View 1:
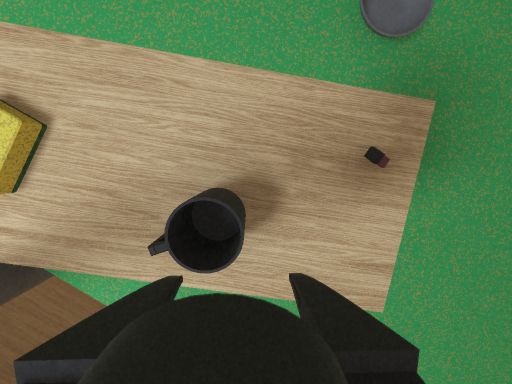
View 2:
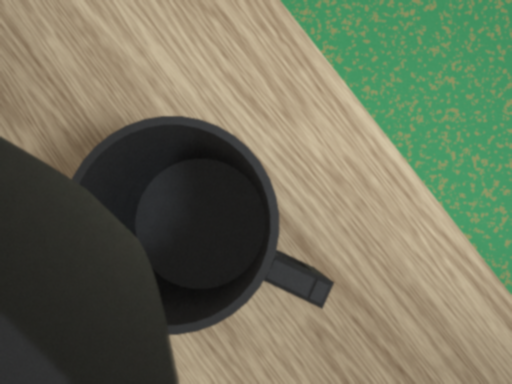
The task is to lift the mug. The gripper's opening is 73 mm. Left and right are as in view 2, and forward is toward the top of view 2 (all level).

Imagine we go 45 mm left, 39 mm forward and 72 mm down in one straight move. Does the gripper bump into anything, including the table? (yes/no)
no
